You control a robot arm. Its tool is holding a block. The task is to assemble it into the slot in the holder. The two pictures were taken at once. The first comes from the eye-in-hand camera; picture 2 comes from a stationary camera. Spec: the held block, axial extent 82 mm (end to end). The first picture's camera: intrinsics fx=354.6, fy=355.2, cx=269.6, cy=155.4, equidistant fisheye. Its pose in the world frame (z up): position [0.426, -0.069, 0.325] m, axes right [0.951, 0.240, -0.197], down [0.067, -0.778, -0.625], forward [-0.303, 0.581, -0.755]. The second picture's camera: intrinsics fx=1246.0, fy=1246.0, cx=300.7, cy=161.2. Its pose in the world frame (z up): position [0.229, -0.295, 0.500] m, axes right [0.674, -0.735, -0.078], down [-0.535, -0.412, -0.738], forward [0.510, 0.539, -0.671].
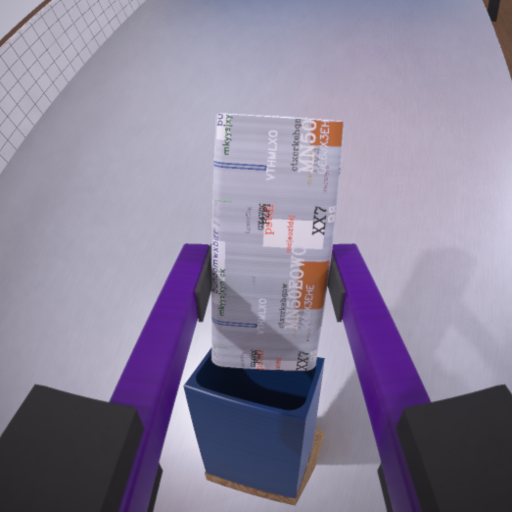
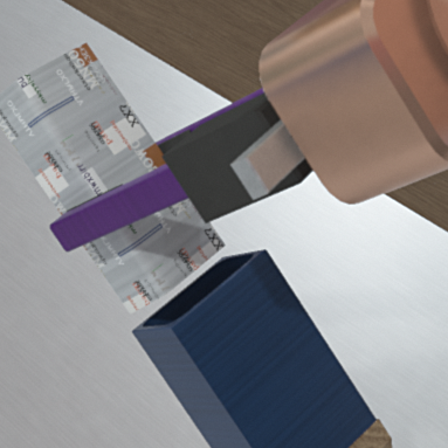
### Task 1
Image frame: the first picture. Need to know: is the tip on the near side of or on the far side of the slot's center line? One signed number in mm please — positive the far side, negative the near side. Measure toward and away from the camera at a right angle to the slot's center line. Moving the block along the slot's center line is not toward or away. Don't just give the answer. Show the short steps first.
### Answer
The first picture: tip at [264, 349], slot at [256, 373]
The second picture: tip at [178, 278], slot at [198, 289]
Let g be the gap along the axis, d the offset away from the first picture's camera, and s the offset to the right in the first picture
s ≈ 2.8 mm
In the first picture it looks 9.2 mm out along the axis: 0.67 g + 0.74 d - 0.01 s = 9.2
In the second picture it looks 6.7 mm out along the axis: 0.98 g + 0.16 d + 0.15 s = 6.7
Solving: g = 5.1 mm, d = 7.8 mm
So: 7.8
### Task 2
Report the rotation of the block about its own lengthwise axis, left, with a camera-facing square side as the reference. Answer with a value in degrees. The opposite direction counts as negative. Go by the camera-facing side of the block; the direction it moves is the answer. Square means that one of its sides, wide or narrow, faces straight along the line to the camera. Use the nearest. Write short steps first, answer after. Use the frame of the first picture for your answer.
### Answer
Across its tip, its midline runs from [214, 345] to [313, 350]
Square to the camera, that would run from [214, 344] to [313, 351]
So it's rolled about 2° right
So: -2
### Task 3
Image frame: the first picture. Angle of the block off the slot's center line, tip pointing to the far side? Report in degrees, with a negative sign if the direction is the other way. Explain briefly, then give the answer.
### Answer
If it were straight, the block would be seen about 46° from end-on
It's seen about 52° from end-on
Its rear end leans 52 - 46 = 6° to the far side, so its tip points to the near side
So: -6
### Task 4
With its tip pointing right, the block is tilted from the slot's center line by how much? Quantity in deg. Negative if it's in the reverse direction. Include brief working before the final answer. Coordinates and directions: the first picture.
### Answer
Tip at [264, 349]
50 mm back along its center line: [273, 221]
If it were straight, that would be at [262, 226]
The difference has a component of 10.6 px right
At about 3.27 px/mm, that's 10.6 / 3.27 = 3.2 mm
Its rear end leans asin(3.2 / 50) = 4° that way, so its tip points left
So: -4
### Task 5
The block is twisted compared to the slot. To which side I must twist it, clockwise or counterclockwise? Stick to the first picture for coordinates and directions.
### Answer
Clockwise
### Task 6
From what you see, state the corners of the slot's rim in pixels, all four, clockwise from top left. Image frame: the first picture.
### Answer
[221, 338], [319, 359], [301, 413], [189, 383]
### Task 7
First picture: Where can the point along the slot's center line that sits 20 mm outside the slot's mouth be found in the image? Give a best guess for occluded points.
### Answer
[255, 333]
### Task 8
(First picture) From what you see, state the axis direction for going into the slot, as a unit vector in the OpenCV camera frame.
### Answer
[0.00, 0.98, 0.22]
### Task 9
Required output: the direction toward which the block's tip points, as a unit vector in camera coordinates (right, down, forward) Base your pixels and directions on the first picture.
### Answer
[-0.06, 0.99, 0.12]
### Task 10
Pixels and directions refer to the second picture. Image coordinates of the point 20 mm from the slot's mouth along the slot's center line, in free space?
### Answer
[165, 240]
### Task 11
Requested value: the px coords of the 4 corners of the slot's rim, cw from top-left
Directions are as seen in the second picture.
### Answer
[137, 327], [221, 258], [259, 252], [172, 324]
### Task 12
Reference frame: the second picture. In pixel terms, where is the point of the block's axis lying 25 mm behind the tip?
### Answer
[136, 217]
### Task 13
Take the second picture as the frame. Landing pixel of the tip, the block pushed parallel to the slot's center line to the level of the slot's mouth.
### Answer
[187, 291]
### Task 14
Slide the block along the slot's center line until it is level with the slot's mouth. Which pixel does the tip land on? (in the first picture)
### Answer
[264, 358]
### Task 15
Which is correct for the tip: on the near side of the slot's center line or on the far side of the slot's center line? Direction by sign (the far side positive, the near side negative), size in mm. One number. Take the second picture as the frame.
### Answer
7.5
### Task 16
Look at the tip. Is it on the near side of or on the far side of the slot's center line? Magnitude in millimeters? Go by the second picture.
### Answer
7.5 mm to the far side
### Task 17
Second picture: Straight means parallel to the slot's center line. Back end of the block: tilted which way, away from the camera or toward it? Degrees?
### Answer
Away from the camera, 6°
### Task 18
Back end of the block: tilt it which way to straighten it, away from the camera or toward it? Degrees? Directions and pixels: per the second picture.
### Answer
Toward the camera, 6°
